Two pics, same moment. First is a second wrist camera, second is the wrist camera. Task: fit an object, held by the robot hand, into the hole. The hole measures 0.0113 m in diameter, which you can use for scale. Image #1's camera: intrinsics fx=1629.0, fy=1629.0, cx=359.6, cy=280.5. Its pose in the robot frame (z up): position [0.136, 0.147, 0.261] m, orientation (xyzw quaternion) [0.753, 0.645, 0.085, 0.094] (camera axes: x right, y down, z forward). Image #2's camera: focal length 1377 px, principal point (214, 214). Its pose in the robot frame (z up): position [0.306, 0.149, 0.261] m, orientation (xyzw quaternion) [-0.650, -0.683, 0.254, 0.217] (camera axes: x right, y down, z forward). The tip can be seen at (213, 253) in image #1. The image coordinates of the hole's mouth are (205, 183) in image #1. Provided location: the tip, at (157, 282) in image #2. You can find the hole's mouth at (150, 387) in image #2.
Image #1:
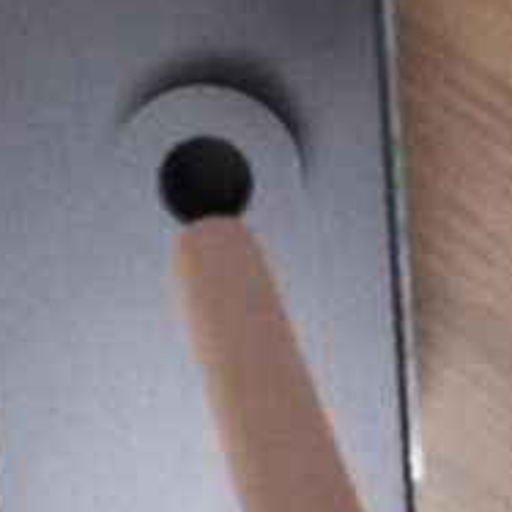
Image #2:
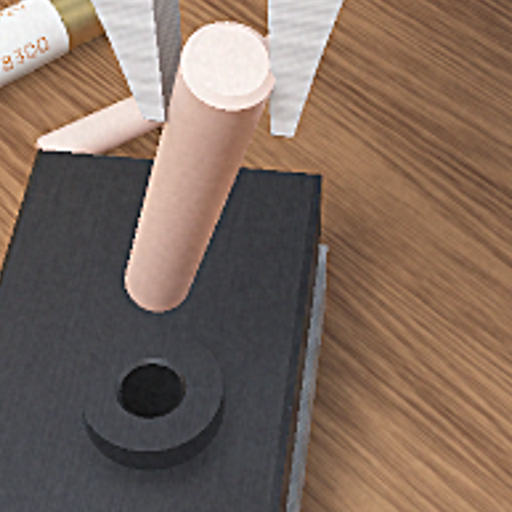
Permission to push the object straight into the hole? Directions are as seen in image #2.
Not yet. Tilt the object's tail end 7.3° to the left and 20.0° away from the viewer, pivoting on its tip. Move the object 3 mm to the left and 2 mm away from the viewer. Then push it straight in.
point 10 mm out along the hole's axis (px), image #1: (198, 198)
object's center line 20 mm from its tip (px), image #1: (245, 349)
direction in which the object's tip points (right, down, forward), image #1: [-0.24, -0.50, 0.83]
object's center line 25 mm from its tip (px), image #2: (174, 230)
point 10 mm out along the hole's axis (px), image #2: (146, 357)
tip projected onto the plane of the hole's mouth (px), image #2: (170, 396)
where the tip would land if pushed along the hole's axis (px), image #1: (234, 191)
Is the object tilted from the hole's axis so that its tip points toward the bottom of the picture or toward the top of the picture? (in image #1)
up
